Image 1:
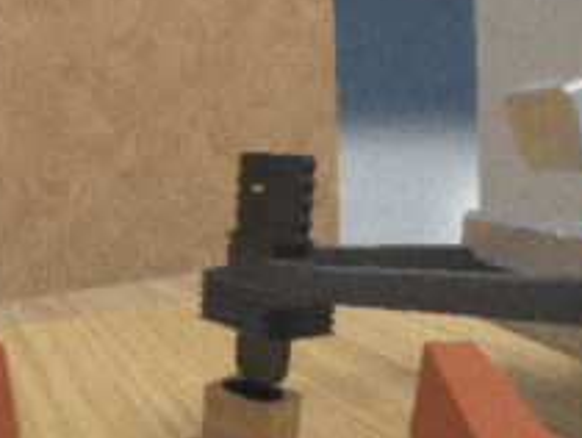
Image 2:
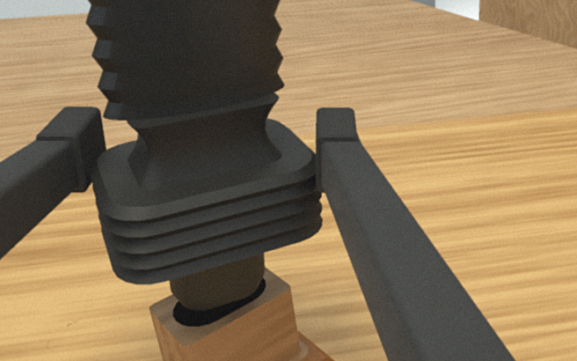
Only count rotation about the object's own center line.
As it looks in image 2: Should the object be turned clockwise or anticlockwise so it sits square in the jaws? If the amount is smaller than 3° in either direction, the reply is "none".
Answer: Clockwise

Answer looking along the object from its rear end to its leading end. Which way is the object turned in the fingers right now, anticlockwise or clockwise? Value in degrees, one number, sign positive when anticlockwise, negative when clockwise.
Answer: 26
